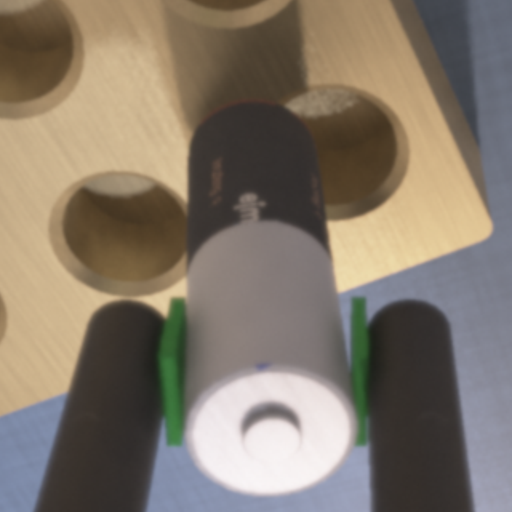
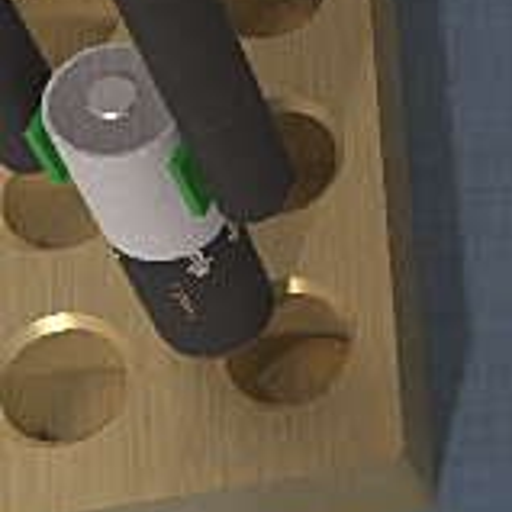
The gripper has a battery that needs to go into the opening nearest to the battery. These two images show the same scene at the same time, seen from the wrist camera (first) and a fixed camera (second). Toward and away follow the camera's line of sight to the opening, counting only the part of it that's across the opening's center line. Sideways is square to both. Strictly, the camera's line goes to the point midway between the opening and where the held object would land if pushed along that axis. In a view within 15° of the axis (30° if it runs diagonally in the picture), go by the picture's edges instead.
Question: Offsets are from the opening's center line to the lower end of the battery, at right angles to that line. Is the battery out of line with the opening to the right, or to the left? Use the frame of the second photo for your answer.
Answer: left

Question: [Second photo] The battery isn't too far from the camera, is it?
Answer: Yes, it is.

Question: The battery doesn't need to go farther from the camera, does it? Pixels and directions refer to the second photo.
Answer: No, it doesn't.

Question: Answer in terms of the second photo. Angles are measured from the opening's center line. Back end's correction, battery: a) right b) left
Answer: b

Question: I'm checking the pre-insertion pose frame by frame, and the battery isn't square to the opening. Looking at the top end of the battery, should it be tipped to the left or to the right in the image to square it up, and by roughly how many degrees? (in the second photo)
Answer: To the left, about 4.2°
